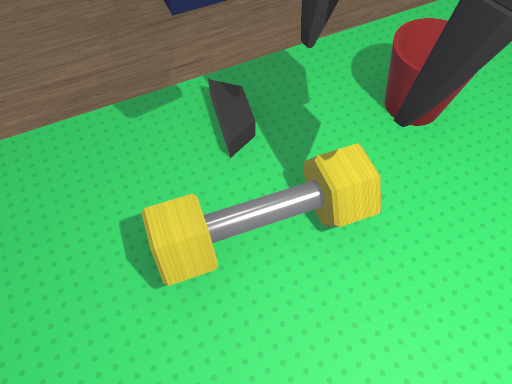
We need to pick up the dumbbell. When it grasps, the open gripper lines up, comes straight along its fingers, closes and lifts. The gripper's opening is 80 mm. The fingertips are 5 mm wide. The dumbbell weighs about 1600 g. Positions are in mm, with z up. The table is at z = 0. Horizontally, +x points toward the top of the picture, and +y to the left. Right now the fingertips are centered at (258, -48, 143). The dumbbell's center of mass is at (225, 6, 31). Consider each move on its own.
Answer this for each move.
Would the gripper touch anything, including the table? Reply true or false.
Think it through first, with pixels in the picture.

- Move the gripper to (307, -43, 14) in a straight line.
Path of the gripper's tip: (350, 81) to (312, 146)
Height above the table: 143 mm to 14 mm
After 88 mm, a finger hits the dumbbell at (360, 162).
Answer: true

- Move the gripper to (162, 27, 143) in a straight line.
Path of the gripper's tip: (350, 81) to (229, 211)
Height above the table: 143 mm to 143 mm
Nothing is in the way.
Answer: false

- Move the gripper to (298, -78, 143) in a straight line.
Path of the gripper's tip: (350, 81) to (386, 40)
Height above the table: 143 mm to 143 mm
Nothing is in the way.
Answer: false

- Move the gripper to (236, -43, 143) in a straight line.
Path of the gripper's tip: (350, 81) to (347, 106)
Height above the table: 143 mm to 143 mm
Nothing is in the way.
Answer: false
